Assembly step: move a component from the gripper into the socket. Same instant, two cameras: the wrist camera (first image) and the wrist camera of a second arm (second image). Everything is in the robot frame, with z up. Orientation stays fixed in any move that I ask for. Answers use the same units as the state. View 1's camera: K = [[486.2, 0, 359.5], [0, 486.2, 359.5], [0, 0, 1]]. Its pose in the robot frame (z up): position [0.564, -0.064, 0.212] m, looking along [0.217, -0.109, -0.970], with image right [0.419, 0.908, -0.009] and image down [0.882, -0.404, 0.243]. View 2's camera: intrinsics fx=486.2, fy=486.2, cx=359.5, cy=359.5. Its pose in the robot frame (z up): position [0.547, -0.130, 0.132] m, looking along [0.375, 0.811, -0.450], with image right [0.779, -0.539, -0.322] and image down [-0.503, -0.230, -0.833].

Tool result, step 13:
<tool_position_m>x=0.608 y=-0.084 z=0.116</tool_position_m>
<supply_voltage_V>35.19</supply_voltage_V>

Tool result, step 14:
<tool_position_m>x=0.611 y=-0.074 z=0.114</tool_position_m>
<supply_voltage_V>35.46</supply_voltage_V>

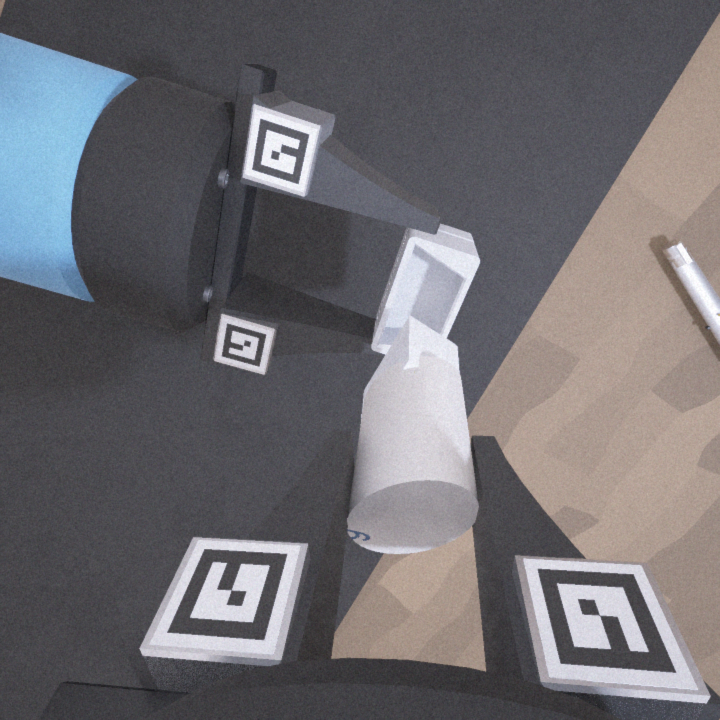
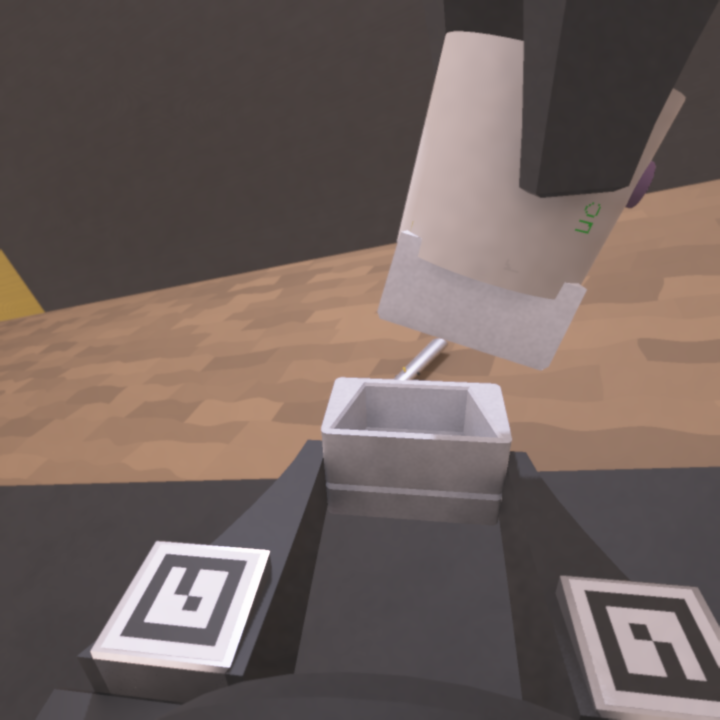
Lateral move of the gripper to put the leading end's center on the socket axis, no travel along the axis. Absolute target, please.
x=0.606 y=-0.069 z=0.116
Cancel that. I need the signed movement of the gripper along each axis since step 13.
x=0.003 y=0.010 z=-0.002
